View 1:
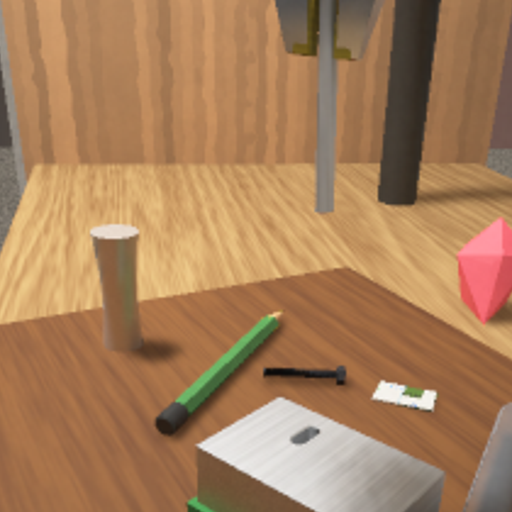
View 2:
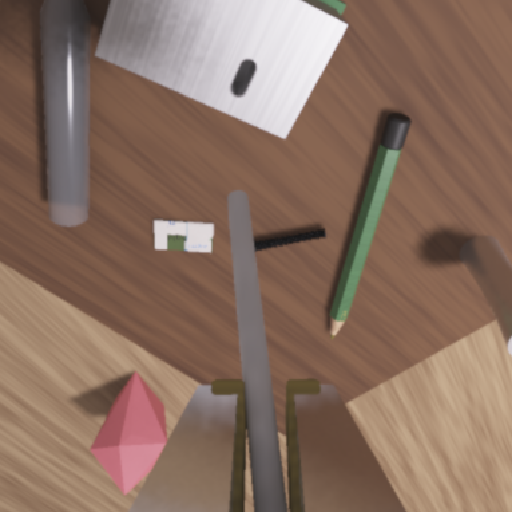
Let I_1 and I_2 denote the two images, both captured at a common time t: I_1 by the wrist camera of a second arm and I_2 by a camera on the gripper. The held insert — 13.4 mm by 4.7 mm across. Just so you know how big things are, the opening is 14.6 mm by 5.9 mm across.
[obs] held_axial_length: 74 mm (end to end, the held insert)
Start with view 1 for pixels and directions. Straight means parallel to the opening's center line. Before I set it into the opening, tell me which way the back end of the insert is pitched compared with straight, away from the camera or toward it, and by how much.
Away from the camera by 13°

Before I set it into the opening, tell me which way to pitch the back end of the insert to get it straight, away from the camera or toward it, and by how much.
Toward the camera by 13°

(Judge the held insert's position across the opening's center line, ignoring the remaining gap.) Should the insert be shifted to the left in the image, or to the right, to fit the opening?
It should be shifted to the left.

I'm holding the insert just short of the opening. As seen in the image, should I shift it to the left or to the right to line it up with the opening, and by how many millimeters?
To the left, 2 mm

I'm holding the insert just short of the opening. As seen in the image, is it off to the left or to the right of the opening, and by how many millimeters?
To the right, 2 mm

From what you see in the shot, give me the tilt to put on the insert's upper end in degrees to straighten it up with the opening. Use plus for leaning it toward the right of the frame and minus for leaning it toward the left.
2°

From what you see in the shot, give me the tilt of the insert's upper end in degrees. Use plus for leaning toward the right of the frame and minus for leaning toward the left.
-2°

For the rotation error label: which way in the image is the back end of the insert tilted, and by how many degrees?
Left, 2°

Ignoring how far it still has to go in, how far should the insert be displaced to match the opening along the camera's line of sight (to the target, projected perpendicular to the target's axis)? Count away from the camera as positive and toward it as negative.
-3 mm

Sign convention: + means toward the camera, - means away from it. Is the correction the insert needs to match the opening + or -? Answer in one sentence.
The correction is +.
